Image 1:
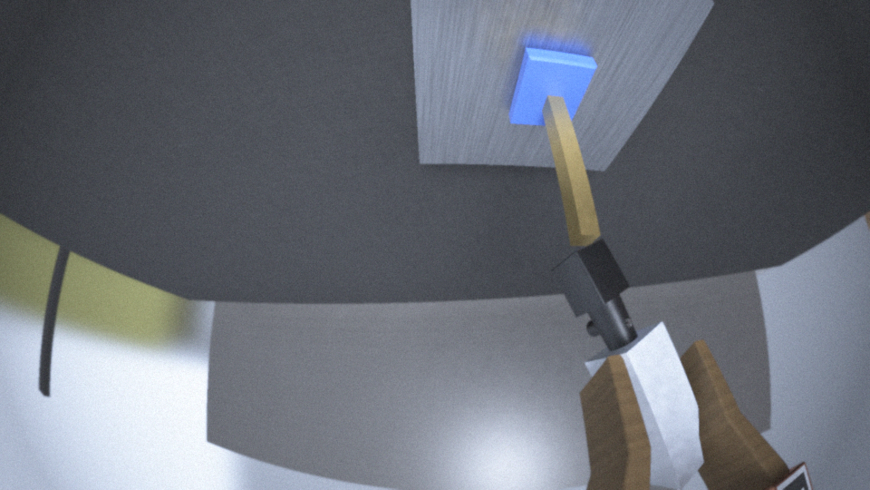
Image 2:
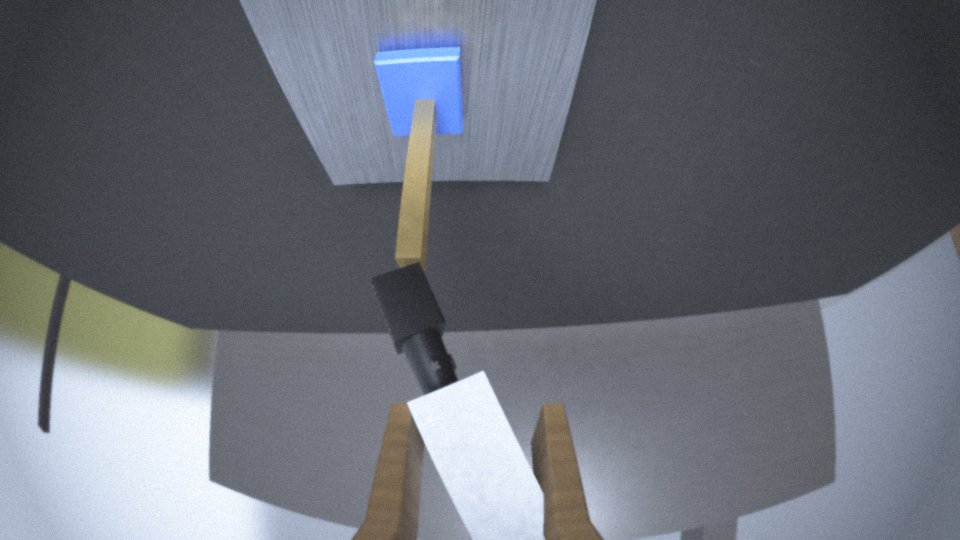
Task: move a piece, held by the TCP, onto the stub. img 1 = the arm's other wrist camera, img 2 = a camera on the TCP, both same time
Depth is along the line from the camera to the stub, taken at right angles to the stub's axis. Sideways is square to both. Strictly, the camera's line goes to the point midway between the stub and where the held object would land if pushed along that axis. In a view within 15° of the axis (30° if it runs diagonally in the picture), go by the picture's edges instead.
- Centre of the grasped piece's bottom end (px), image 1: [576, 254]
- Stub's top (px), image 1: [585, 240]
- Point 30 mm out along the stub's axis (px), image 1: [598, 346]
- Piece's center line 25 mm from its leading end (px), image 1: [618, 332]
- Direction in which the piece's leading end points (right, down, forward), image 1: [-0.42, -0.85, 0.33]
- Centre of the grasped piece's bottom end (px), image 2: [396, 280]
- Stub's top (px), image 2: [410, 264]
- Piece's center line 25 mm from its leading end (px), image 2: [436, 377]
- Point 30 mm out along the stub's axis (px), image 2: [404, 390]
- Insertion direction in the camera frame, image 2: [0.00, -0.93, 0.37]
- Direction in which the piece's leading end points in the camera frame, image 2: [-0.42, -0.85, 0.33]
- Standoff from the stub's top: 4.0 mm
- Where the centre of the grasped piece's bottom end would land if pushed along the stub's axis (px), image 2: [397, 265]
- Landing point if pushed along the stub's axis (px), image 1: [574, 241]

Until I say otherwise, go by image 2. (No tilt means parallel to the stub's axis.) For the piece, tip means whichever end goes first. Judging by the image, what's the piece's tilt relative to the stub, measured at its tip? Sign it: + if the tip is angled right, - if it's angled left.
-24.2°

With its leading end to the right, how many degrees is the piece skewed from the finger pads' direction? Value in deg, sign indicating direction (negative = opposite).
-24.7

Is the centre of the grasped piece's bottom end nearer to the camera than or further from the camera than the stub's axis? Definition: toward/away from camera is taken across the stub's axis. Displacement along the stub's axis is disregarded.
Further

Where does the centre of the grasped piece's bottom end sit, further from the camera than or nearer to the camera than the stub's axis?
Further

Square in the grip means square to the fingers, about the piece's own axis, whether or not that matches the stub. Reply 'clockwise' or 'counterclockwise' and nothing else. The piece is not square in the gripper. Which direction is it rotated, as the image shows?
clockwise

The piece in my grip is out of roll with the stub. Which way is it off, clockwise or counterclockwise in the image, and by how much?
Clockwise, by 9.5°.
